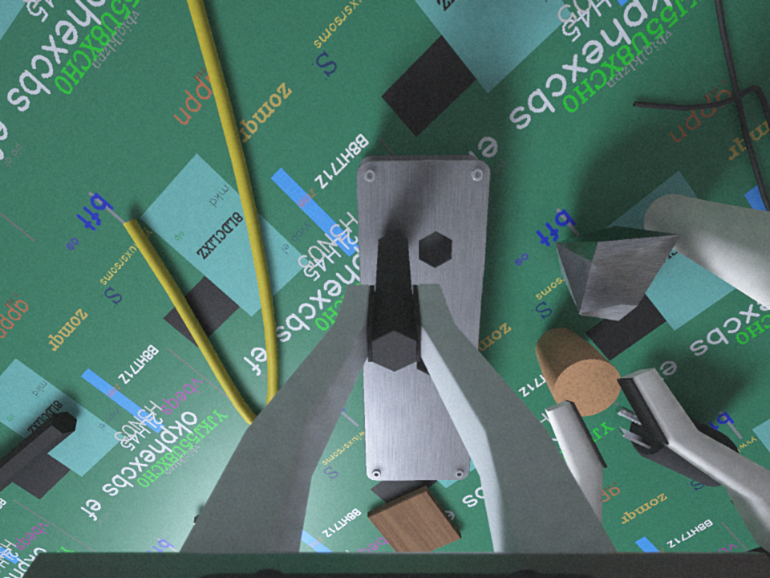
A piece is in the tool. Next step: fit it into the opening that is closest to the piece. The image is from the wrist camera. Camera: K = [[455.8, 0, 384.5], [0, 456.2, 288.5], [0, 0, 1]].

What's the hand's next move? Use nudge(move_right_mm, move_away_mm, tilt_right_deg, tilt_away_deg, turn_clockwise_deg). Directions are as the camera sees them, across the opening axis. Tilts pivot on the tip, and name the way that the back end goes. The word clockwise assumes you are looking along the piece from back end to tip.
nudge(17.3, 5.5, 2, -8, 0)
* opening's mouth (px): x=435, y=249
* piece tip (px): x=393, y=247
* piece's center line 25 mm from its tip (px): x=393, y=274
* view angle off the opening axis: 17 degrees
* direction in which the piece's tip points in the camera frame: [0.01, -0.48, 0.88]
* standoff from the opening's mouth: 2.3 mm
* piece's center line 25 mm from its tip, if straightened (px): x=393, y=265
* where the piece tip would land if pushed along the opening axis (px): x=393, y=245
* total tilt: 8 degrees
